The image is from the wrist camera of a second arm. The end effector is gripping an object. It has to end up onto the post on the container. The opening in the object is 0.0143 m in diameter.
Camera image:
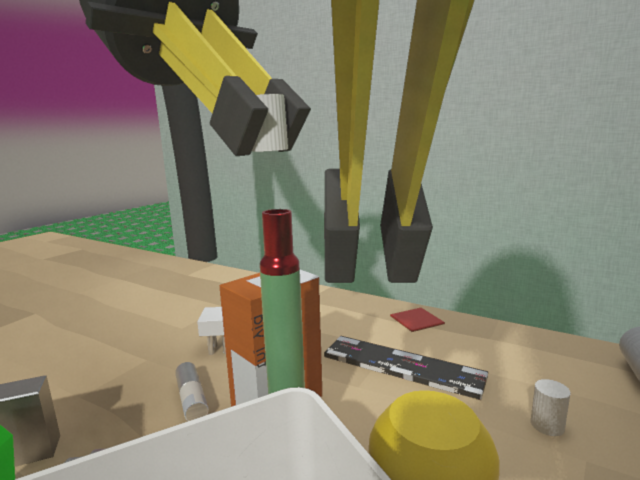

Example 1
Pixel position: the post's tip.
(276, 211)
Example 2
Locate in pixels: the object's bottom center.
(269, 150)
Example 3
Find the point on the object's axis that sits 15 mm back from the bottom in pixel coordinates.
(267, 118)
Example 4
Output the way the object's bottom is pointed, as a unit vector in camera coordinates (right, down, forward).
[0.06, 0.96, 0.26]
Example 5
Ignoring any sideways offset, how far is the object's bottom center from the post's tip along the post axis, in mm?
24.9 mm
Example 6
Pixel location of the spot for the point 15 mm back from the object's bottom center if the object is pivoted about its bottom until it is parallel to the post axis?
(268, 117)
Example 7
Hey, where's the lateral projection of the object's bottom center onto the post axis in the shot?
(273, 153)
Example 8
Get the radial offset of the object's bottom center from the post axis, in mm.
28.3
